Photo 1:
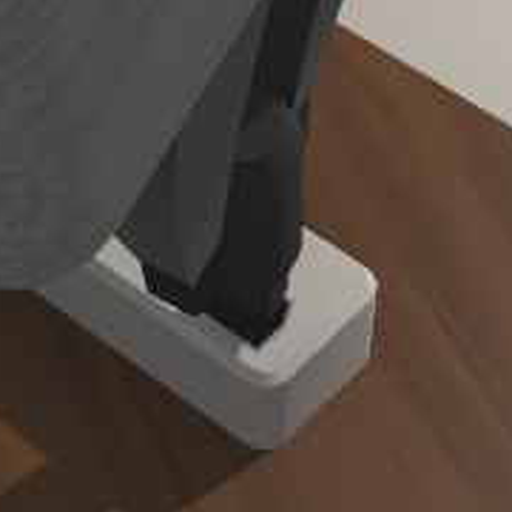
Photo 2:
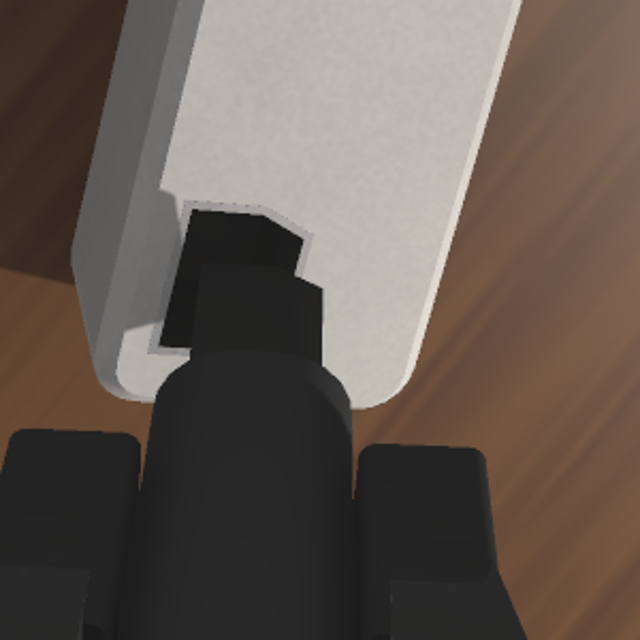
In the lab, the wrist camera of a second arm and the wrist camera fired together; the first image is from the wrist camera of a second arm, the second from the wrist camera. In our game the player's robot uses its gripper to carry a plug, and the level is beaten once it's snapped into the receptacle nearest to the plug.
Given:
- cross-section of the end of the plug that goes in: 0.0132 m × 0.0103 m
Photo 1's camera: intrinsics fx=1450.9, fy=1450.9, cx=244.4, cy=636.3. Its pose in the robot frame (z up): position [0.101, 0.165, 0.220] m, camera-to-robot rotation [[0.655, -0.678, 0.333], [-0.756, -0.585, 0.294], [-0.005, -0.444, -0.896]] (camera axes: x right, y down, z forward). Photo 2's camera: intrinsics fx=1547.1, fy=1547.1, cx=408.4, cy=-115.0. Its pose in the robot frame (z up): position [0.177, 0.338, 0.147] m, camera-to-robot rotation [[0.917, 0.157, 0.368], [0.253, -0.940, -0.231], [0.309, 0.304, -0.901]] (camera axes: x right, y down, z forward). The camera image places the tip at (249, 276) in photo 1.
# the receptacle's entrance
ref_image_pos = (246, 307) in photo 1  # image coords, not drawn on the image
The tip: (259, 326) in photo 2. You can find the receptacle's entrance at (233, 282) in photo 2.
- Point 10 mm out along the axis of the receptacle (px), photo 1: (246, 267)
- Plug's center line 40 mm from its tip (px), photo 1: (240, 154)
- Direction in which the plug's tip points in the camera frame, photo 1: [0.03, 0.17, 0.98]
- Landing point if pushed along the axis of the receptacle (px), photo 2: (241, 282)
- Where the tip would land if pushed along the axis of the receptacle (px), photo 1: (249, 304)

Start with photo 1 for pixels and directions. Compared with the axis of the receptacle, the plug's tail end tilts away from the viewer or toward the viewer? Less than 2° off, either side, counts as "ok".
Toward

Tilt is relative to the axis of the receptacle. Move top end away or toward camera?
away

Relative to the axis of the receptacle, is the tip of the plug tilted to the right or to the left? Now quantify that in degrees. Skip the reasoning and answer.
Right, 2°

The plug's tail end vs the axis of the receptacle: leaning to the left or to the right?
Left

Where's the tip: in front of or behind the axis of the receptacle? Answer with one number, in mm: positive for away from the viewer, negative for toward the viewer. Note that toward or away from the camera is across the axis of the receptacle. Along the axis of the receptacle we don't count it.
0.6

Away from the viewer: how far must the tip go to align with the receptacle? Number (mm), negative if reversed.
-0.6

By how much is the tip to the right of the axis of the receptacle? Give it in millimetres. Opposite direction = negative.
0.5

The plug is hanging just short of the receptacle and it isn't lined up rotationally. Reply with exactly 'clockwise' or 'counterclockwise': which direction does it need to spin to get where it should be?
clockwise

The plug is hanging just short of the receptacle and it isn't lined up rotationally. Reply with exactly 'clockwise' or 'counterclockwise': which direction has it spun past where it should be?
counterclockwise

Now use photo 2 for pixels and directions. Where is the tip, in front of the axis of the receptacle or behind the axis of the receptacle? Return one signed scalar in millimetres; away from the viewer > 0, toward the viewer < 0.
0.4

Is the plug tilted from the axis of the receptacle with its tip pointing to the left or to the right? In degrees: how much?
Right, 17°

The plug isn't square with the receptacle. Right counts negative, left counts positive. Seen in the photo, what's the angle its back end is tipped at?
17°
